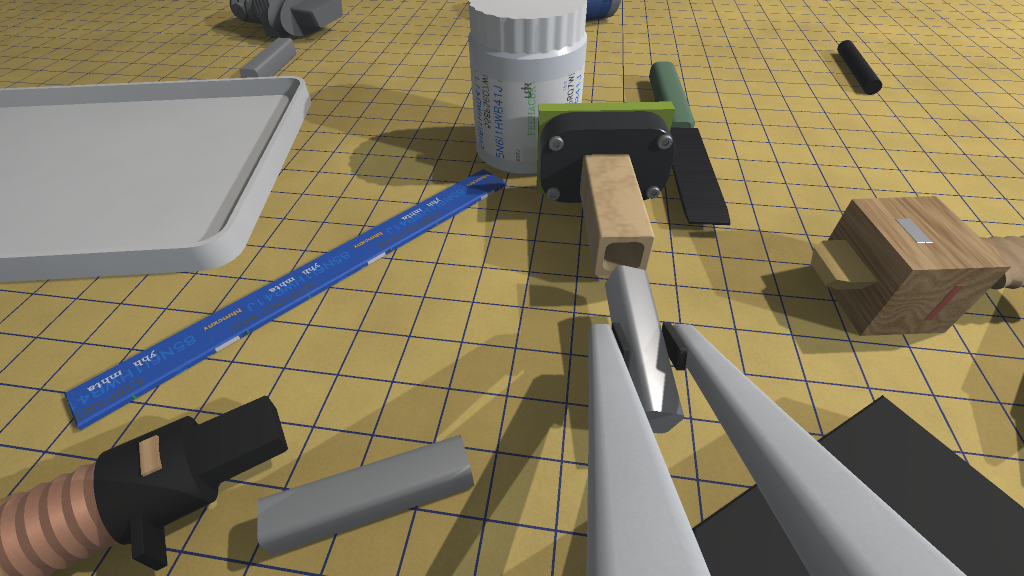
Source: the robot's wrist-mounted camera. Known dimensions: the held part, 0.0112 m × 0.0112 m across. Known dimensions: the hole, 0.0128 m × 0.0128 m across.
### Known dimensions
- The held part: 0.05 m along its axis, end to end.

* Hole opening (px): (623, 256)
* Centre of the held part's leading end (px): (625, 279)
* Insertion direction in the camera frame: [0.00, -0.72, 0.69]
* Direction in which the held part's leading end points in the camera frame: [-0.01, -0.75, 0.66]
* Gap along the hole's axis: 8 mm
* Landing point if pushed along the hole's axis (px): (621, 261)
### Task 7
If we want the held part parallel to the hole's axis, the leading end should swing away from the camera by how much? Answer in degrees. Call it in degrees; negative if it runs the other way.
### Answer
2
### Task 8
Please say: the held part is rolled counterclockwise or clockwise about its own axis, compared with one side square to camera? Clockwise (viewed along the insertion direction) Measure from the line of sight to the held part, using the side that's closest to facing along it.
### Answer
Clockwise
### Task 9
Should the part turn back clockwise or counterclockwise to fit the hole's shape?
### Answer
counterclockwise
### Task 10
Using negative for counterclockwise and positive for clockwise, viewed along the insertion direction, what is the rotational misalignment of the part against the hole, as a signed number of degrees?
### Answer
+18°
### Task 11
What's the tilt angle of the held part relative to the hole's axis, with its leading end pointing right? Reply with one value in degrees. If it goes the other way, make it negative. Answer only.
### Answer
1
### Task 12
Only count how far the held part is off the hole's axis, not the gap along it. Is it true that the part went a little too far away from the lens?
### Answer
Yes
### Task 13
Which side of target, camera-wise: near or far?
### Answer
Far.
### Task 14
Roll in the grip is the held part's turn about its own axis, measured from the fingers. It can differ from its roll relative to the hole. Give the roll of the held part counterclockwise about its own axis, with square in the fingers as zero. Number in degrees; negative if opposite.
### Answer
-18
